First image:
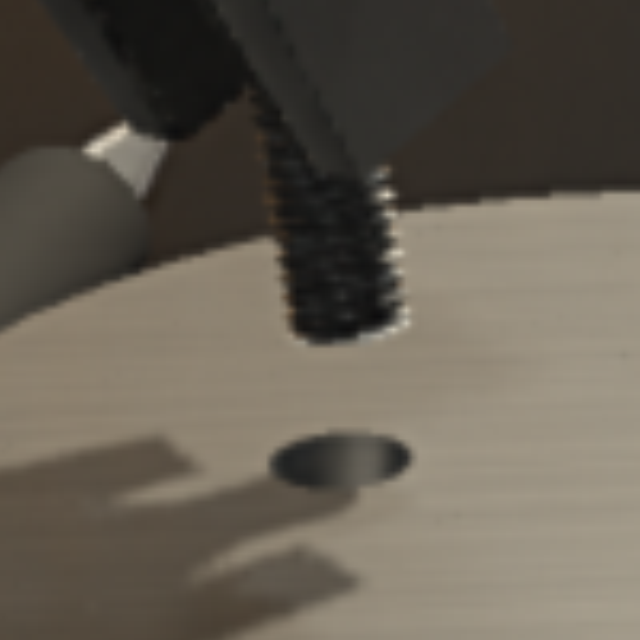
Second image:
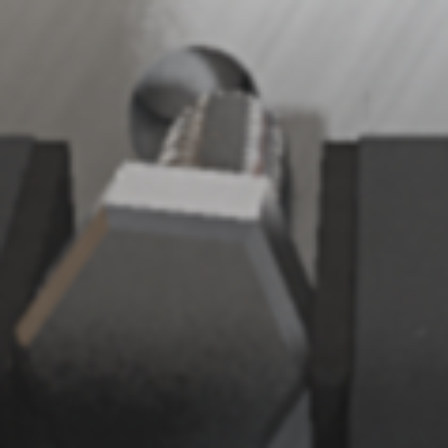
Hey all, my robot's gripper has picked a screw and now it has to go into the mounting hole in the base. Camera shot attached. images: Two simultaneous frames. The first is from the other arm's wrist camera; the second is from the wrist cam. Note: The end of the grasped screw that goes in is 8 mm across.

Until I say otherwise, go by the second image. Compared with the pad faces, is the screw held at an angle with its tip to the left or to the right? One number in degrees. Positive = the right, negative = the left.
0
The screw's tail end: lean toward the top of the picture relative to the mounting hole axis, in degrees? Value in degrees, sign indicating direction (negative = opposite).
-1
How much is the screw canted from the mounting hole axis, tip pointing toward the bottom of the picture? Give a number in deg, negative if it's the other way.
-1
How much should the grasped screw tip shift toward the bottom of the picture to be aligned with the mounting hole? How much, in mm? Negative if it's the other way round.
0
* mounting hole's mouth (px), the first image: (340, 460)
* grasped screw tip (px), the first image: (349, 329)
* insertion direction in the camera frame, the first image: [0.01, 0.92, 0.39]
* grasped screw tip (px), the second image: (228, 152)
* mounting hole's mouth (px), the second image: (194, 115)
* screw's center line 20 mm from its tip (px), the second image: (190, 274)
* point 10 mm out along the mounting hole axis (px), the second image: (199, 158)
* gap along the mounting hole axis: 10 mm
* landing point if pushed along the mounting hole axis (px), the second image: (221, 112)
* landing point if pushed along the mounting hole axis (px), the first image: (357, 468)
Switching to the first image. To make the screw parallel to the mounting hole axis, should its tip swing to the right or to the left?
left
